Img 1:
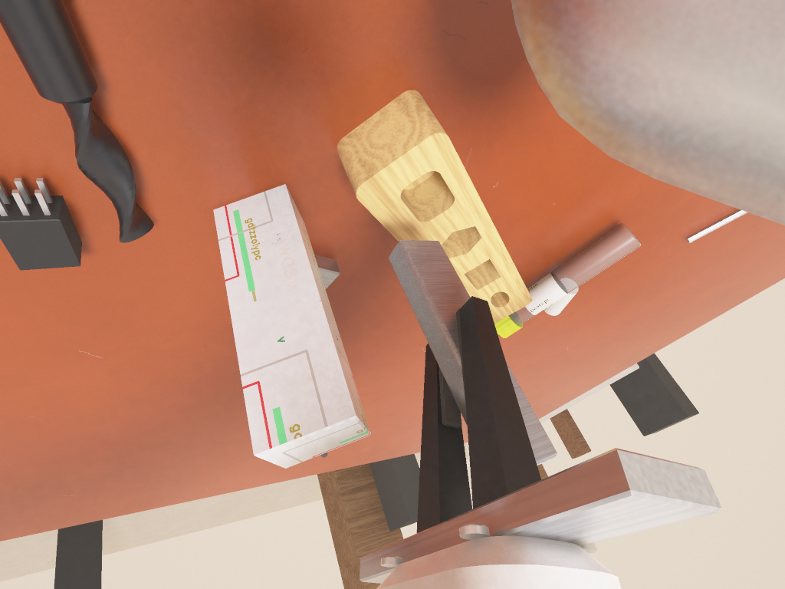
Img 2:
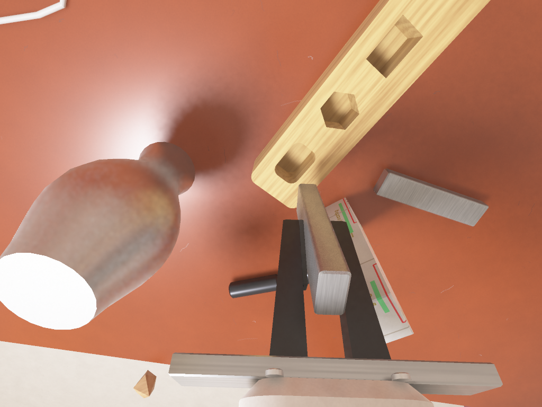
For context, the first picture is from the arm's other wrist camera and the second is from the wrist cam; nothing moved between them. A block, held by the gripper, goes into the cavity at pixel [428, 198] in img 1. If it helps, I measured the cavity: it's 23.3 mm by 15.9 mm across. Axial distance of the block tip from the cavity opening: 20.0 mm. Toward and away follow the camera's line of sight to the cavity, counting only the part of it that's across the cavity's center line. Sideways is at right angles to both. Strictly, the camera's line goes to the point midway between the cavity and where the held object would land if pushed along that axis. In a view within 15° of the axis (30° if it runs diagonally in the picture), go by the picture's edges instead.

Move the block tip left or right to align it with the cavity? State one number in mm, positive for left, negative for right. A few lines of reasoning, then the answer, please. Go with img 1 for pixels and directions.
Tip at [413, 248], cavity at [428, 198]
Gap along the axis ≈ 20.0 mm
Pushed straight in, it lands at [393, 207]
Its miss has a component of 35.3 px left
Scale that way ≈ 2.81 px/mm
Offset = 35.3 / 2.81 = 12.6 mm
So: -12.6
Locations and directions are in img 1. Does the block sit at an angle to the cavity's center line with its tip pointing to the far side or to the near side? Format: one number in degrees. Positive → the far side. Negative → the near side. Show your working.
If it were straight, the block would be seen about 55° from end-on
It's seen about 57° from end-on
Its back end leans 57 - 55 = 2° to the far side, so its tip points to the near side
So: -2
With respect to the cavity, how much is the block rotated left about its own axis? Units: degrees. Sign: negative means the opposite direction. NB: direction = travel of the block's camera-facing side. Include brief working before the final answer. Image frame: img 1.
Across its tip, its midline runs from [394, 248] to [432, 248]
Matched to the cavity, that would run from [404, 238] to [422, 257]
So it's rolled about 36° left
So: 36
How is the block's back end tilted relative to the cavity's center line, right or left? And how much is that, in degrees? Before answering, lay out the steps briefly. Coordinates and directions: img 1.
Tip at [413, 248]
30 mm back along its center line: [452, 324]
If it were straight, that would be at [449, 323]
The difference has a component of 1.8 px right
At about 3.37 px/mm, that's 1.8 / 3.37 = 0.5 mm
Its back end leans asin(0.5 / 30) = 1° that way, so its tip points left
So: Right, 1 deg
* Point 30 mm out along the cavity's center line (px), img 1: [463, 260]
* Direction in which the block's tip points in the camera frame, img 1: [-0.36, -0.81, 0.47]
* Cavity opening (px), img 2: [294, 163]
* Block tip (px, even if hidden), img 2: [306, 198]
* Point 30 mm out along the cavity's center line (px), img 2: [298, 184]
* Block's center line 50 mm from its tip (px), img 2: [320, 251]
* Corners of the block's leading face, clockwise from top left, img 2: [299, 184], [315, 184], [312, 211], [297, 211]
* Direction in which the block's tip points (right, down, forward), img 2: [0.02, -0.42, 0.91]
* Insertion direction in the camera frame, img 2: [0.03, -0.46, 0.89]
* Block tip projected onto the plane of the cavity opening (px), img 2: [303, 183]
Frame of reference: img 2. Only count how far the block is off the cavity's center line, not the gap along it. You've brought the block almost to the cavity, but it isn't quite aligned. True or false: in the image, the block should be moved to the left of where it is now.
True
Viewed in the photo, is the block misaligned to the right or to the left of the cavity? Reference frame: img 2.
Right
